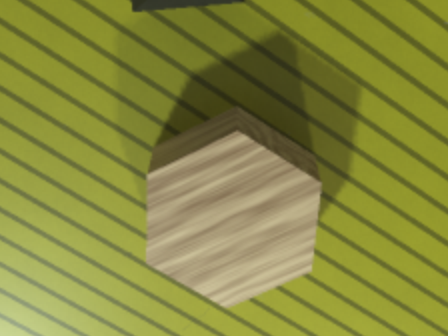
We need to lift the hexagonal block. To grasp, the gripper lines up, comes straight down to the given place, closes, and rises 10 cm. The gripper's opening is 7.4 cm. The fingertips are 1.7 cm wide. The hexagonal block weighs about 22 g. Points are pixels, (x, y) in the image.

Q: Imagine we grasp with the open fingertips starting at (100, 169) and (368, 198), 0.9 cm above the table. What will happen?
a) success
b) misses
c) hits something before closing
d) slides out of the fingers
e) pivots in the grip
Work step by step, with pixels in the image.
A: Way in: clear.
The fingers overlap it by 1.2 cm from their tips.
Width at the pads: 4.5 cm
Once gripped, the pads press on it head-on.
Weight: about 22 g
Center of mass: (231, 208), 0.7 cm horizontally from the middle of where it's gripped
The pads can hold that.
Answer: a
